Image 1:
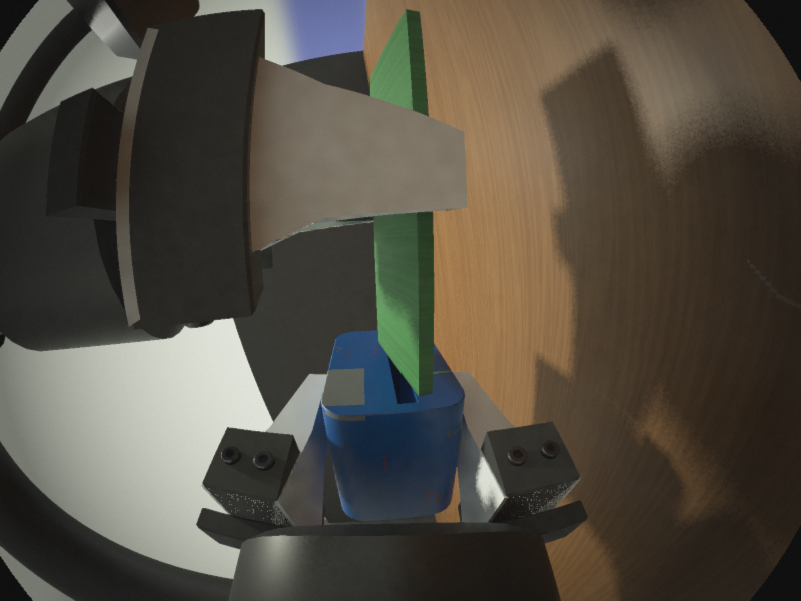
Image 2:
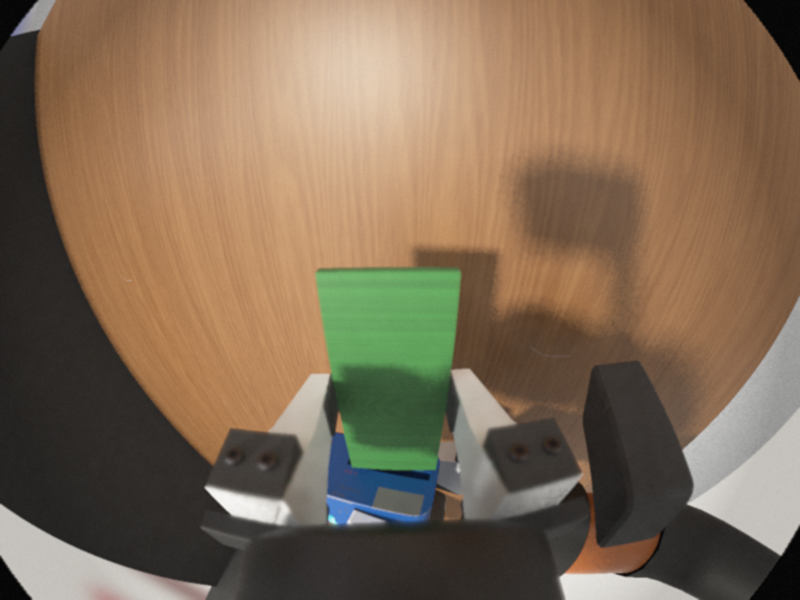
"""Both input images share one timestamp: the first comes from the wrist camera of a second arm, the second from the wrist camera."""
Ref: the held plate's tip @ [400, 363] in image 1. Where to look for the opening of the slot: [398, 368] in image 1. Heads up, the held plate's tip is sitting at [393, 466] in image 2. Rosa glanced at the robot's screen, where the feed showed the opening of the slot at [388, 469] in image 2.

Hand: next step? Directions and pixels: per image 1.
Roll the held plate 11° clockwise, as seen from its tail end. Move the held plate 0.5 mm left and 2.6 mm away from the camera. Then push it straight in.
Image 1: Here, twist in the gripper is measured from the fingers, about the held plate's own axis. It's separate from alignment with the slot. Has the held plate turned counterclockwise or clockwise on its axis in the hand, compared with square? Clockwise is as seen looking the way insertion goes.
Clockwise
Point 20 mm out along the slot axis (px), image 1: [397, 303]
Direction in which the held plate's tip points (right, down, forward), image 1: [0.03, 0.97, 0.23]
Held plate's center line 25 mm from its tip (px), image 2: [392, 435]
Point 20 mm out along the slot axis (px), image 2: [386, 446]
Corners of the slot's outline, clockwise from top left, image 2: [350, 456], [430, 472], [429, 480], [346, 464]
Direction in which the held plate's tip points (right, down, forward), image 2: [0.02, 0.89, 0.46]
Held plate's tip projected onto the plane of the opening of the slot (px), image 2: [393, 469]
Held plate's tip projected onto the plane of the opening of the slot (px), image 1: [400, 371]
